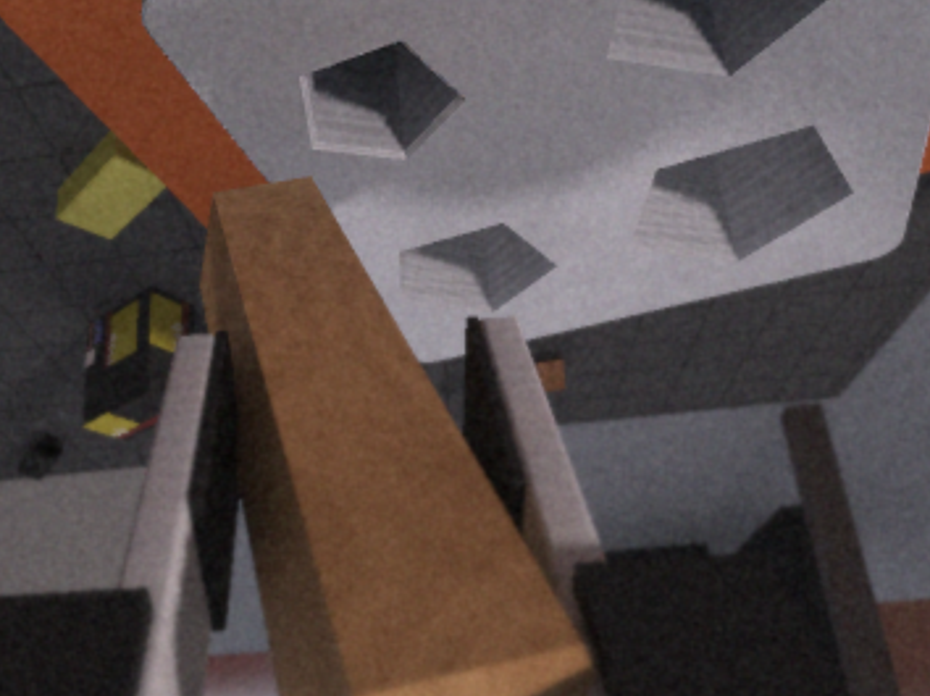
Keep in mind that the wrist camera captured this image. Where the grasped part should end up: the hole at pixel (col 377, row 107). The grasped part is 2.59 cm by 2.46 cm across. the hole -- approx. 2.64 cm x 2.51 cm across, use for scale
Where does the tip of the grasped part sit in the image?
(272, 248)
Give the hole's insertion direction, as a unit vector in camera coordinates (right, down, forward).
[-0.06, -0.92, 0.38]
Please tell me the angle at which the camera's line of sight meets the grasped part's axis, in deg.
22
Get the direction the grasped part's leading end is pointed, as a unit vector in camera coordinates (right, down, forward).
[-0.21, -0.53, 0.82]
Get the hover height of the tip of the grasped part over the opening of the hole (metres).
0.0233
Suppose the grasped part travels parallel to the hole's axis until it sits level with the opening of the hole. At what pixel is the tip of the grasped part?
(268, 137)
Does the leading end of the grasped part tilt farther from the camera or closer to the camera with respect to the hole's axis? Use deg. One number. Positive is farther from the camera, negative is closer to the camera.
34
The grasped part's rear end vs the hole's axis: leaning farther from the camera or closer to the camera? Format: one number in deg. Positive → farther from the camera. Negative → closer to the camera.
-34
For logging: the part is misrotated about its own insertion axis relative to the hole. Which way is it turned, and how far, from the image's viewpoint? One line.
clockwise 22 degrees
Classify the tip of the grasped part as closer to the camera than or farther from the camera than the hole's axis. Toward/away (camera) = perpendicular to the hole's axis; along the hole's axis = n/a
Farther
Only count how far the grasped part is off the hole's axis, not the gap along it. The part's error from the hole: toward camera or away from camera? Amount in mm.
Away from camera, 5.8 mm.
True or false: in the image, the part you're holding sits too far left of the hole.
True
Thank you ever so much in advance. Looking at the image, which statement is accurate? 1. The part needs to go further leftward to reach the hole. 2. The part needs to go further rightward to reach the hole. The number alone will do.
2
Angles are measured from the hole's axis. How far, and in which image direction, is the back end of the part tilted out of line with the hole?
10° to the right
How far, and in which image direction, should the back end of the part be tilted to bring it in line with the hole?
10° to the left
